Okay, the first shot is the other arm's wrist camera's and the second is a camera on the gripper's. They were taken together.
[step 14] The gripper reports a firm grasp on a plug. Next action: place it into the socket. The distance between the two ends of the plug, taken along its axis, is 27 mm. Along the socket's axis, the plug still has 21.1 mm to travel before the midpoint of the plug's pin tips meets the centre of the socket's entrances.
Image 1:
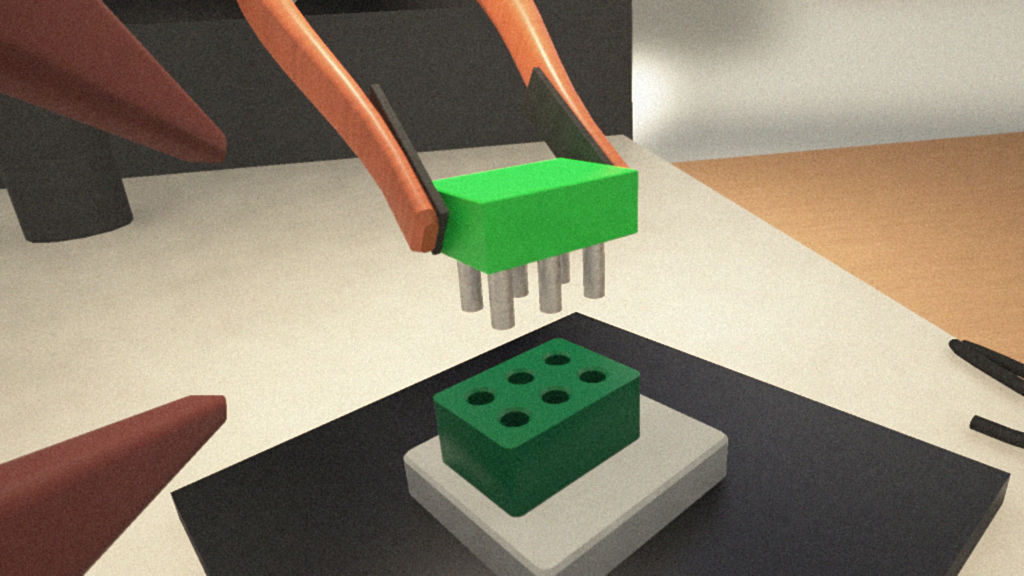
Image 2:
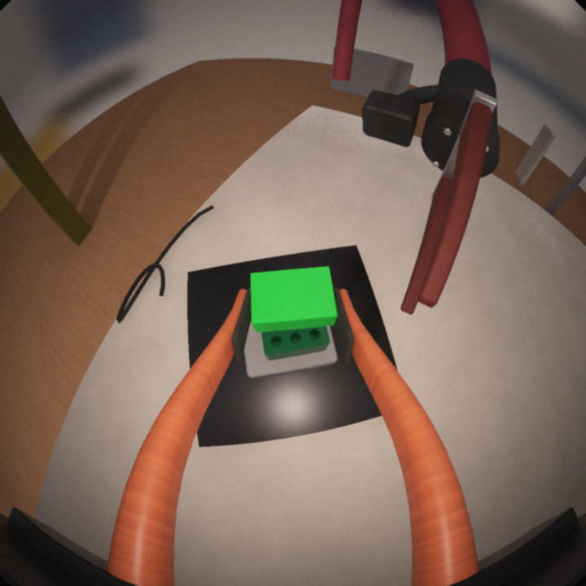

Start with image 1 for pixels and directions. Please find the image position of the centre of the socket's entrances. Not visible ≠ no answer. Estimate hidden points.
(537, 385)

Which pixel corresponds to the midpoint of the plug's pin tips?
(534, 301)

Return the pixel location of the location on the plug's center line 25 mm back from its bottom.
(528, 187)

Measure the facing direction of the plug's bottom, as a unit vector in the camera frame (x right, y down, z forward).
[0.06, 0.93, 0.35]

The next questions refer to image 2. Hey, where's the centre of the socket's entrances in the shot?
(293, 328)

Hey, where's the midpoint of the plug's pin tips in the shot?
(293, 314)

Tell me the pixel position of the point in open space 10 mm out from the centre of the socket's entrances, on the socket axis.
(293, 322)

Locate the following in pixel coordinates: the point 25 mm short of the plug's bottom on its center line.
(292, 295)

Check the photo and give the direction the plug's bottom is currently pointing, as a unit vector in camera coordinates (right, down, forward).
[0.02, 0.43, 0.90]

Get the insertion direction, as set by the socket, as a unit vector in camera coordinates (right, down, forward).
[0.00, 0.43, 0.90]

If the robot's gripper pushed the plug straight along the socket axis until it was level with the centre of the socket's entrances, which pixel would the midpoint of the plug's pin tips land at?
(293, 327)

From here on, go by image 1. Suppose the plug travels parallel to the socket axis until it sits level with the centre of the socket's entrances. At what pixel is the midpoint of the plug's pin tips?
(540, 385)

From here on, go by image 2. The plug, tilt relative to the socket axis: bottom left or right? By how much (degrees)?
Right, 1 degree

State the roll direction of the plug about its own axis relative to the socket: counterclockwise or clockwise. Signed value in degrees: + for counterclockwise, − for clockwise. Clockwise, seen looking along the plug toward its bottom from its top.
-5

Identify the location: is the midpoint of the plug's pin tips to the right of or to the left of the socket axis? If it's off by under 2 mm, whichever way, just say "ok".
ok

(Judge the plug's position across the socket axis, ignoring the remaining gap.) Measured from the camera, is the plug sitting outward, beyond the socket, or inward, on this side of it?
Outward

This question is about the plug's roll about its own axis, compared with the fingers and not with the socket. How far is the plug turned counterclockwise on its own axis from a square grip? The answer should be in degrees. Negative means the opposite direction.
5
